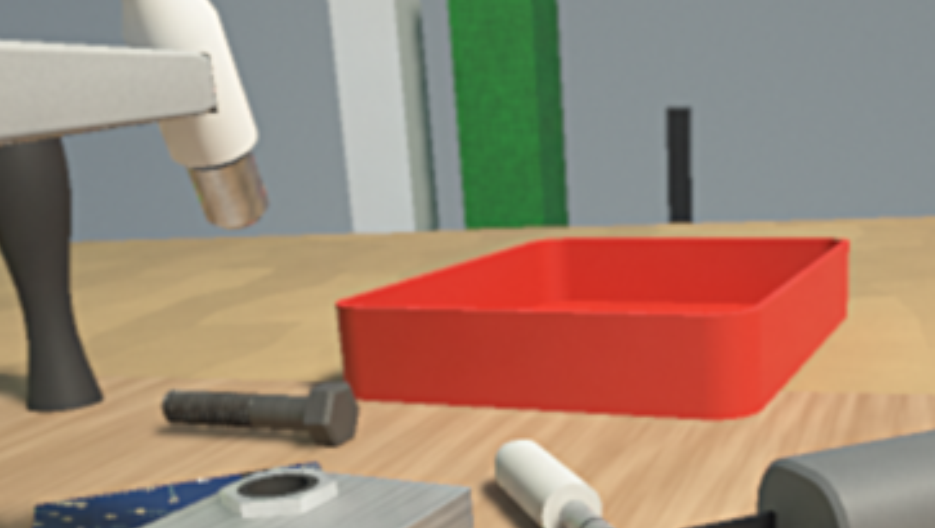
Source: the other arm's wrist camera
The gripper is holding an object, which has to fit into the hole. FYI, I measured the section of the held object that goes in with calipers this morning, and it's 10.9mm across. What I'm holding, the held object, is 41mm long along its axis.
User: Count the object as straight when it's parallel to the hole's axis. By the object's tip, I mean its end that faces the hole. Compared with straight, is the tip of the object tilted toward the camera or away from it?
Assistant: The tip is tilted 27° away from the camera.
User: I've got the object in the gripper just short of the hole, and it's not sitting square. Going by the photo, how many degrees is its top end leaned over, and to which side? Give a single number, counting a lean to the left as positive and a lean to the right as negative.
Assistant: 11°
